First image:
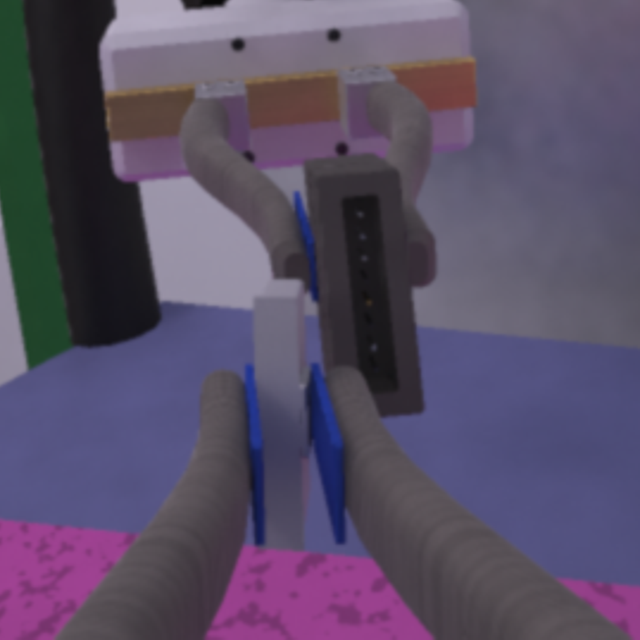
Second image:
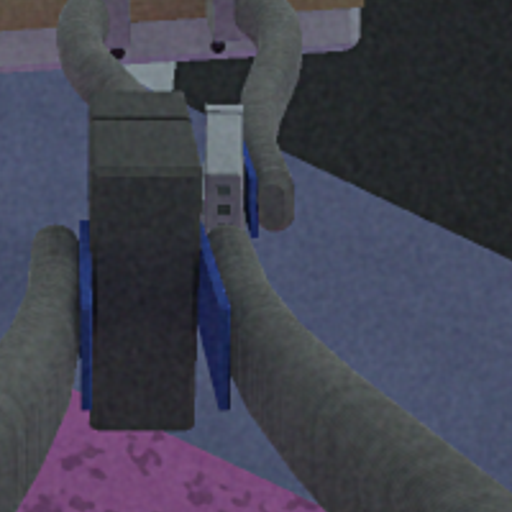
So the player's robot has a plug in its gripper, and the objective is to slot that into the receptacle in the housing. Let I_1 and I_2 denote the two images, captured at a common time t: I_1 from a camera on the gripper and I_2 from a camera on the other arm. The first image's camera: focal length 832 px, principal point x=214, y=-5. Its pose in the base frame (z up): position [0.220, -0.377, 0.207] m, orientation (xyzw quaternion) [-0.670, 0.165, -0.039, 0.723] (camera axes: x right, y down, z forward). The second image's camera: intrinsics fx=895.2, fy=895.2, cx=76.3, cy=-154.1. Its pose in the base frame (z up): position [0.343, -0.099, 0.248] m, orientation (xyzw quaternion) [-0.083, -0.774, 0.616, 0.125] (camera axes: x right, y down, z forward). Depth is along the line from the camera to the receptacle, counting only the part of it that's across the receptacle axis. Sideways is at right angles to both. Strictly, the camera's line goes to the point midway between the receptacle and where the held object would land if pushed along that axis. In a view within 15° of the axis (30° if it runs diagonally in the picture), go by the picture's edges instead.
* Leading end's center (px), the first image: x=288, y=383
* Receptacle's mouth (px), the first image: x=369, y=294
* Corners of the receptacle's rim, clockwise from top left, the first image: x=341, y=197, x=378, y=193, x=399, y=391, x=361, y=395
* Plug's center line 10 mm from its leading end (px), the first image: x=283, y=401
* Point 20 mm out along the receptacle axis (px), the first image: x=392, y=330
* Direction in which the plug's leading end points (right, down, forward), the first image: [0.18, 0.15, 0.97]
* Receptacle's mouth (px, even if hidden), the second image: x=134, y=209
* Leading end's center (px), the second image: x=225, y=256
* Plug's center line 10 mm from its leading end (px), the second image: x=226, y=218
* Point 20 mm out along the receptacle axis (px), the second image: x=128, y=147
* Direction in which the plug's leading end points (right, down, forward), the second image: [-0.17, 0.32, -0.93]
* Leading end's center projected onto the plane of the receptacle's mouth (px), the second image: x=230, y=274
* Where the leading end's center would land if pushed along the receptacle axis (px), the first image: x=286, y=372

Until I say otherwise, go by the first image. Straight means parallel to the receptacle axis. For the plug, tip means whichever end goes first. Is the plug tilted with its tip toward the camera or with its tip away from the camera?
It's tilted 8° with its tip away from the camera.

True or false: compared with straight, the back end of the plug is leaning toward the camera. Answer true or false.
true

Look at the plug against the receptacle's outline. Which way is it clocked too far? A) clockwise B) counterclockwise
A

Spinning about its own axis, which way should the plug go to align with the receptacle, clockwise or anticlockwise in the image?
It should go anticlockwise.

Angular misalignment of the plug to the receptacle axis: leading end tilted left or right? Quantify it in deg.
7° right

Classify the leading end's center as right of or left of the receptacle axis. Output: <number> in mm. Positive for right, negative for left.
-20.2

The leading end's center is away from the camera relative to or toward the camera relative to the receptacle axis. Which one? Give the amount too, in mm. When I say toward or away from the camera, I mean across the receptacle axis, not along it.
7.8 mm away

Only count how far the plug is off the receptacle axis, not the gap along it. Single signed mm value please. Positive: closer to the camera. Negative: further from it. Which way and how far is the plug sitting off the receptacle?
-7.8
